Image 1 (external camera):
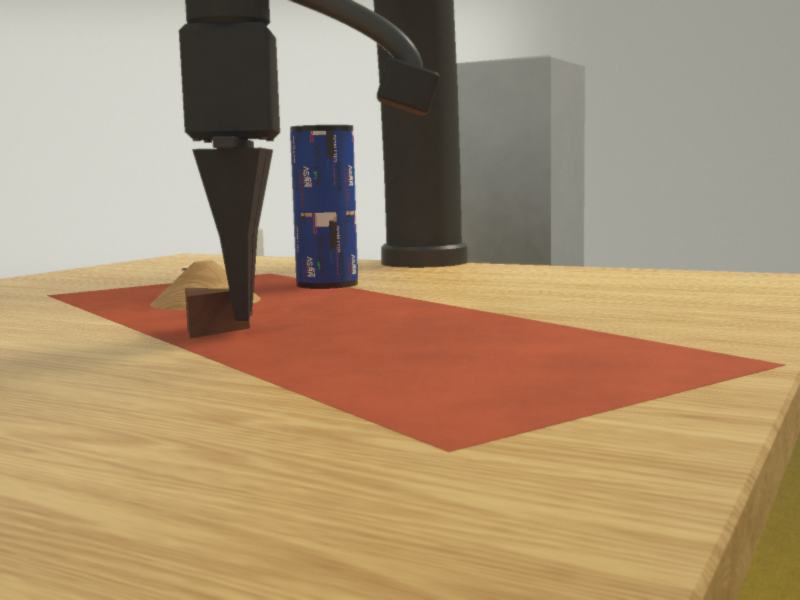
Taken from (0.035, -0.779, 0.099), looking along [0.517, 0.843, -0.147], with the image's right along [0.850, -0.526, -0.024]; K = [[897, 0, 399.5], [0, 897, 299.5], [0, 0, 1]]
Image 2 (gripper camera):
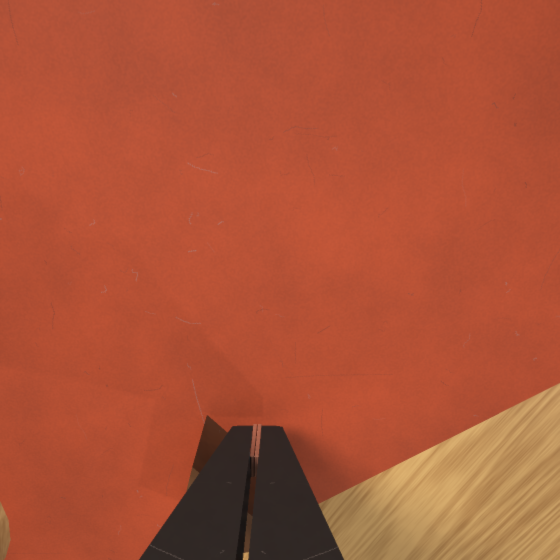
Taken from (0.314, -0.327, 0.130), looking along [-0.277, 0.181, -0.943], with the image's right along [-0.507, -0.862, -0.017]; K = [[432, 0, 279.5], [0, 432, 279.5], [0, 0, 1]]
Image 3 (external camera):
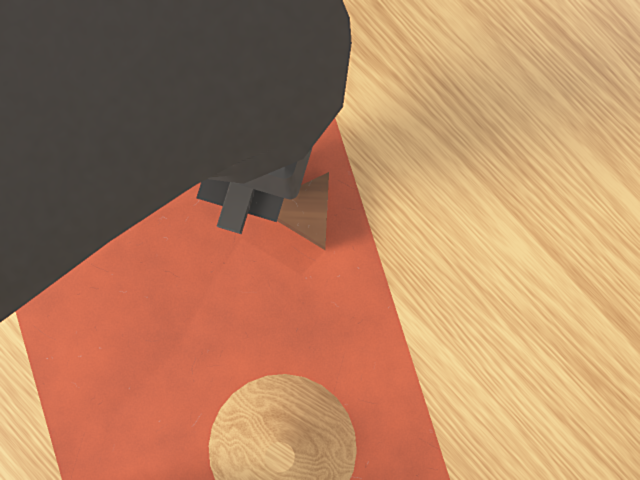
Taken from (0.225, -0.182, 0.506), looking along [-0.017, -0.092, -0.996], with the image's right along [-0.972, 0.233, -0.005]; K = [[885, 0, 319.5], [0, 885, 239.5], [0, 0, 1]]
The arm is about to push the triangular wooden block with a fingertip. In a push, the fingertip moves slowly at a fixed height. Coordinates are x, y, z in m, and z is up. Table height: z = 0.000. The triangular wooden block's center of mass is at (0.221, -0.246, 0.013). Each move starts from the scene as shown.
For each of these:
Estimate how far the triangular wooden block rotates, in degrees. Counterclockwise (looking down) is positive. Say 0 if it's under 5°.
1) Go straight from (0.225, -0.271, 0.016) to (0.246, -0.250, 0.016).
23
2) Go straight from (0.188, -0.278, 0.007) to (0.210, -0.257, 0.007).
0
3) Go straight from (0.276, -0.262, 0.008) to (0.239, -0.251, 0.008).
0
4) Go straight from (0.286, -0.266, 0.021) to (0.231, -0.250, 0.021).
0
